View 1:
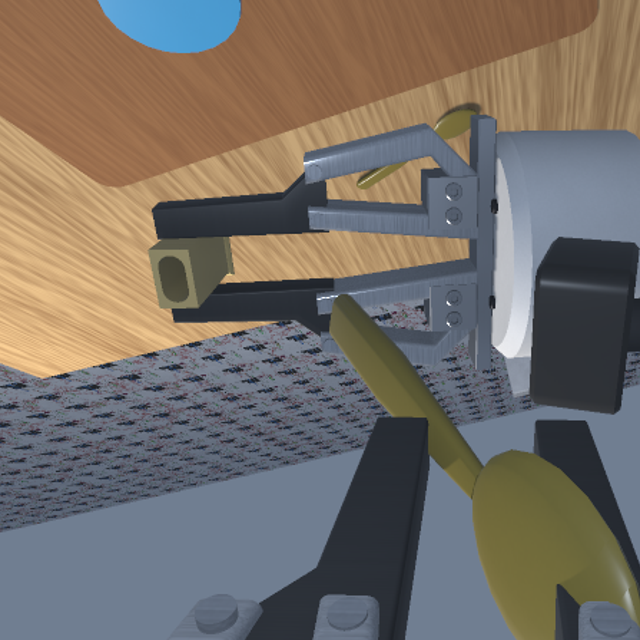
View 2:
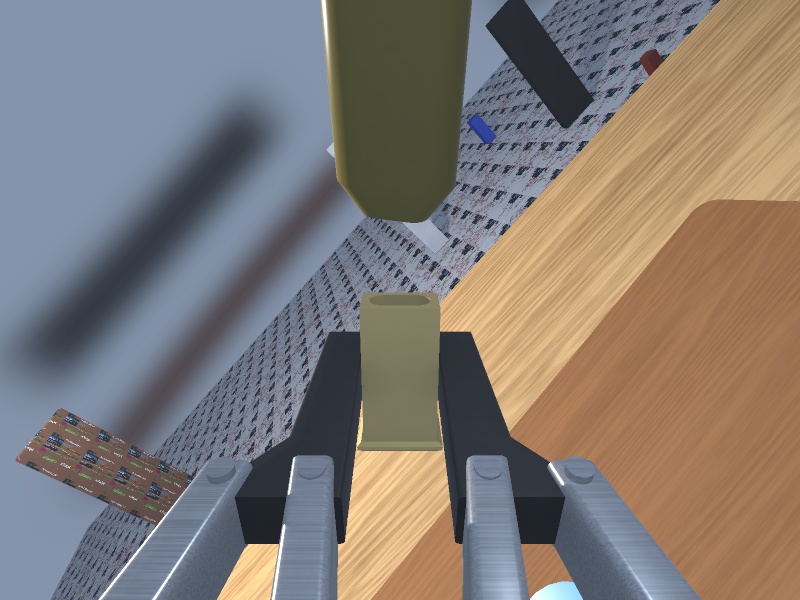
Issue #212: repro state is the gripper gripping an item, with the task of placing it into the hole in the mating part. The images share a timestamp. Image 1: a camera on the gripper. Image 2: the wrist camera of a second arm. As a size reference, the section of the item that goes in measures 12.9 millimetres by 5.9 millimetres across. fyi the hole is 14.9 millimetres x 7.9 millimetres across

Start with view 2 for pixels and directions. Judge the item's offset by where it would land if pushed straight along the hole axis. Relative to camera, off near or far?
Near
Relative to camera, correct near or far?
Far
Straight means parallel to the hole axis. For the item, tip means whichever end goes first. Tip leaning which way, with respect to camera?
Away from the camera.
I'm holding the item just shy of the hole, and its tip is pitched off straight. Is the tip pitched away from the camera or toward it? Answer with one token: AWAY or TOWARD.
AWAY
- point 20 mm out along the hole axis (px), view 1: [149, 302]
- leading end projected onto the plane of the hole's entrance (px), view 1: [348, 278]
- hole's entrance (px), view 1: [173, 279]
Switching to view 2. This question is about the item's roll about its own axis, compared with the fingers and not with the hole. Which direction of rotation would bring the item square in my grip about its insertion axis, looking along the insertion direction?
Counterclockwise
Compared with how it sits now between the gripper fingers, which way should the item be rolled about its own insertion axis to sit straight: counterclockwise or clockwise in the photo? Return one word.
counterclockwise
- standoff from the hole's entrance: 29 mm
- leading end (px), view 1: [338, 311]
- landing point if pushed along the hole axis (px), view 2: [396, 429]
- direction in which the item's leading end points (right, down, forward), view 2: [0.00, 0.76, 0.65]
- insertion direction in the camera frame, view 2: [0.00, 0.94, 0.33]
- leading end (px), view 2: [395, 212]
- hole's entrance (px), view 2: [399, 300]
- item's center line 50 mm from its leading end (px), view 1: [402, 390]
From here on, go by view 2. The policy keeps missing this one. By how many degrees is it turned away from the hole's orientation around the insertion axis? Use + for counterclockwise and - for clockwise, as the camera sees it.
-13°
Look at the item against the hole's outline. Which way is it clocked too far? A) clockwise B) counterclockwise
A
